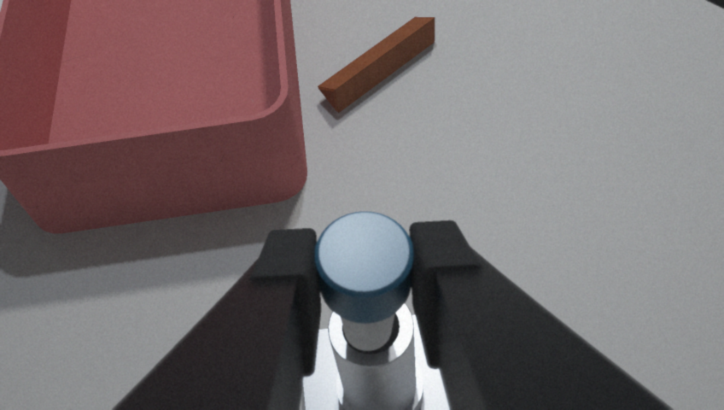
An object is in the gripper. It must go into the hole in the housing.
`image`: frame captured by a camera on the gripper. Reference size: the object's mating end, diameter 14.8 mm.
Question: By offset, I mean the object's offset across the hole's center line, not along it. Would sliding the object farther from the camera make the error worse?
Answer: No
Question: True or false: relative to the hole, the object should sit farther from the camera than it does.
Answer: True
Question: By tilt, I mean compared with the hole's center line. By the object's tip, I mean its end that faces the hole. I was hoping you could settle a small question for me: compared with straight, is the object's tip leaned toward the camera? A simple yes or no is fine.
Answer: No
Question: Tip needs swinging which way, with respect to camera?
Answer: Toward the camera.
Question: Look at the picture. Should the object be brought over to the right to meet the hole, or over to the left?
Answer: right
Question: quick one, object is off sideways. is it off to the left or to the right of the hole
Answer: to the left
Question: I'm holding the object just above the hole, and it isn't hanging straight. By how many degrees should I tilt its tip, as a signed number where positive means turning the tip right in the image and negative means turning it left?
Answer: 3°
